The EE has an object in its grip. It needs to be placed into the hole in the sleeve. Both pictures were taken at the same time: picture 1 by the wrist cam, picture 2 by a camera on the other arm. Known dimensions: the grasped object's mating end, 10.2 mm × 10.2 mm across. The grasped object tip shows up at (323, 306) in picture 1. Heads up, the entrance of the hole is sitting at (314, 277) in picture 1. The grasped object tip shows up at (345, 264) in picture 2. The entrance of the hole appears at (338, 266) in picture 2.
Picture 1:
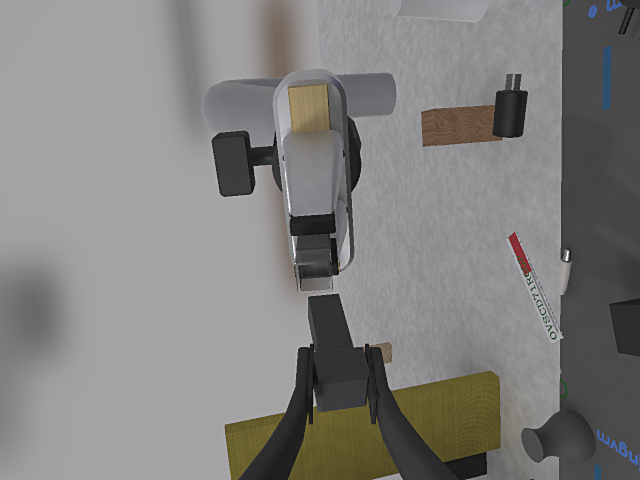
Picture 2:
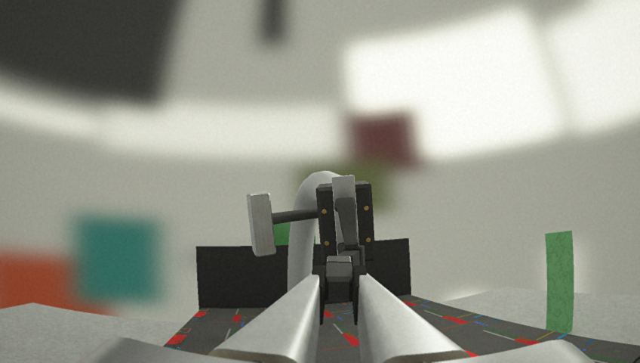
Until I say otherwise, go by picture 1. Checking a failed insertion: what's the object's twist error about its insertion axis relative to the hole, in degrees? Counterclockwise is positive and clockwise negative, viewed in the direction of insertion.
-4°

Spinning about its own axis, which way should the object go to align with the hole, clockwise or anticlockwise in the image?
It should go anticlockwise.

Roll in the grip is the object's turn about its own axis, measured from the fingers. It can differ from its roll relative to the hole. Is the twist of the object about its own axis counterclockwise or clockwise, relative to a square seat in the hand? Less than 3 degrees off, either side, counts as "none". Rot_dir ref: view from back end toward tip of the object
none

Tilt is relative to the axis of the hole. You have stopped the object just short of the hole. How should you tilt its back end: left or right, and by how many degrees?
Left, 9°

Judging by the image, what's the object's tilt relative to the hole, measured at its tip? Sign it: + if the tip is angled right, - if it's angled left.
-9°

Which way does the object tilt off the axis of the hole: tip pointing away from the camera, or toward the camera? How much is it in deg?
Toward, 13 degrees

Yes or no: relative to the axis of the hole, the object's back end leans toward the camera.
No

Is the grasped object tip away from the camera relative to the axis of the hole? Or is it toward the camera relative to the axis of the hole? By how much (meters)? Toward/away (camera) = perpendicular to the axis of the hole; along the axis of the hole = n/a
Away, 0.004 m
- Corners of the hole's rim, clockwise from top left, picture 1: (297, 265), (327, 263), (329, 289), (300, 291)
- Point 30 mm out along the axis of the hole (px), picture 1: (312, 324)
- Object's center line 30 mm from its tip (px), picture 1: (340, 379)
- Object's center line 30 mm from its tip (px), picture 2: (353, 256)
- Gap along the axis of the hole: 0.014 m
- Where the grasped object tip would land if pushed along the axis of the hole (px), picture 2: (345, 271)
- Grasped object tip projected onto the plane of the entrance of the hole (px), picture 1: (323, 286)

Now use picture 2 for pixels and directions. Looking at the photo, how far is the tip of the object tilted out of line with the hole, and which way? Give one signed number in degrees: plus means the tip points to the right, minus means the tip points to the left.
-13°

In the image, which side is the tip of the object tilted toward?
Left
